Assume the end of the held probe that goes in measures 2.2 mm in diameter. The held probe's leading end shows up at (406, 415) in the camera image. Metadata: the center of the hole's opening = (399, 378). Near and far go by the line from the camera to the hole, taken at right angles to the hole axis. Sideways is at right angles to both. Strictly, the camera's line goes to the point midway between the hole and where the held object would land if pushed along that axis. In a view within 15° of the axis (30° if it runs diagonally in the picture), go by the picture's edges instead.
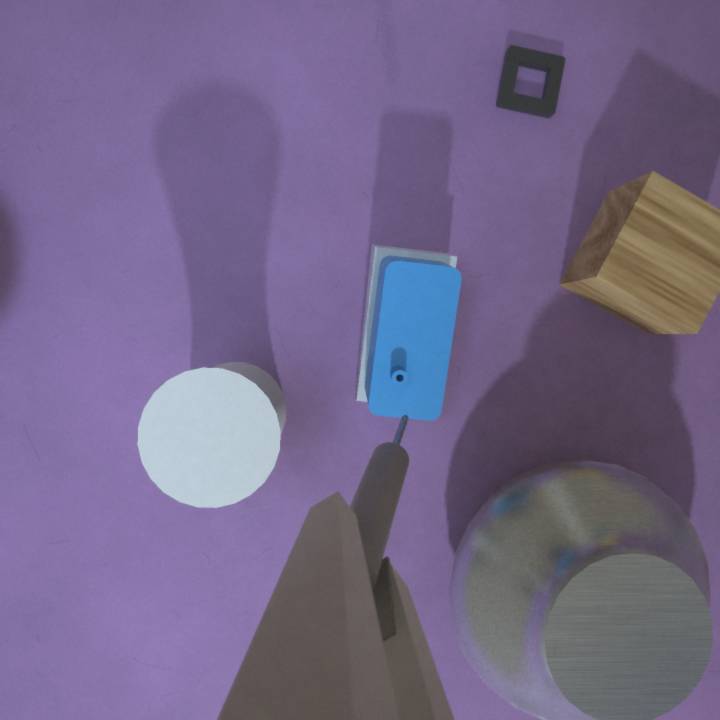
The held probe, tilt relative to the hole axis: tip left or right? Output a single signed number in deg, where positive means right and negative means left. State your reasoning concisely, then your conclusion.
Tip at (406, 415)
50 mm back along its center line: (383, 480)
If it were straight, that would be at (430, 478)
The difference has a component of 44.8 px left
At about 4.04 px/mm, that's 44.8 / 4.04 = 11.1 mm
Its rear end leans asin(11.1 / 50) = 13° that way, so its tip points right
Final answer: 13
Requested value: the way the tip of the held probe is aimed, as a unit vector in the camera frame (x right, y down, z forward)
[0.18, -0.24, 0.95]
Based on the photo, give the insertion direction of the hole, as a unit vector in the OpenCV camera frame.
[-0.05, -0.23, 0.97]
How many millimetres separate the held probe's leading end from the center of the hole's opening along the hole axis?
40.5 mm
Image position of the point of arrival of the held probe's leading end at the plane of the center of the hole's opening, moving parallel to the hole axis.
(393, 382)
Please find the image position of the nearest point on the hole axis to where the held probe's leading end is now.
(413, 410)
